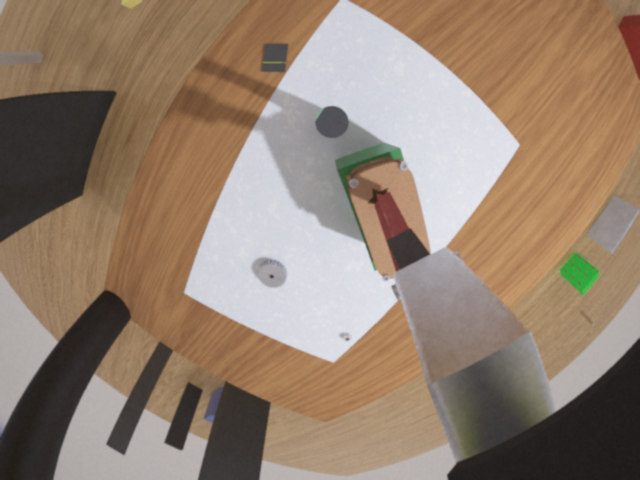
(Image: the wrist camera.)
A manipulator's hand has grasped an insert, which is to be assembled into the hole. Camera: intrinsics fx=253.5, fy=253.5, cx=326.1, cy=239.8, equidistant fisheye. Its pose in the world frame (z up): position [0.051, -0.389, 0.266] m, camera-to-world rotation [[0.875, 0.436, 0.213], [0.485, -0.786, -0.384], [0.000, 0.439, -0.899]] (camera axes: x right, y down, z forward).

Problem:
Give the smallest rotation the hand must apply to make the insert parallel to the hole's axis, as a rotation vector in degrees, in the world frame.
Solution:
[-6, -2, 0]
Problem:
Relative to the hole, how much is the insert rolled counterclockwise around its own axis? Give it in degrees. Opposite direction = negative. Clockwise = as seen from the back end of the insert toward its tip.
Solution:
9
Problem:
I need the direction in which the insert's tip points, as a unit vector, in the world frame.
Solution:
[-0.03, 0.10, -0.99]
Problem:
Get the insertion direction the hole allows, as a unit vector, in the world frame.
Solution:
[0.00, 0.00, -1.00]
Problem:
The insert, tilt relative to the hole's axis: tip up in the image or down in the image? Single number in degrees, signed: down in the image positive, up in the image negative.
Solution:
-6
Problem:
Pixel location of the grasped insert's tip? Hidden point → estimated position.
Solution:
(383, 200)
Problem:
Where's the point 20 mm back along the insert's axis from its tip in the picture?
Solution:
(389, 211)
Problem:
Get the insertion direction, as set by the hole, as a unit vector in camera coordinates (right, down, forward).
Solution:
[0.00, -0.44, 0.90]
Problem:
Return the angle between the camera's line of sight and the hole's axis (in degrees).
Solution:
20
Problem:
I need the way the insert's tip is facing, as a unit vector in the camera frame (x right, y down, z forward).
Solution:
[0.02, -0.53, 0.85]
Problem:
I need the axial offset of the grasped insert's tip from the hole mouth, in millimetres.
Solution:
3.9
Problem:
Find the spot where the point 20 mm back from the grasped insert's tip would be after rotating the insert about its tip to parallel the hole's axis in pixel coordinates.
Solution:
(390, 209)
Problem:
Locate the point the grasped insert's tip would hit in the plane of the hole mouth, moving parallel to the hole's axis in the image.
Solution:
(382, 198)
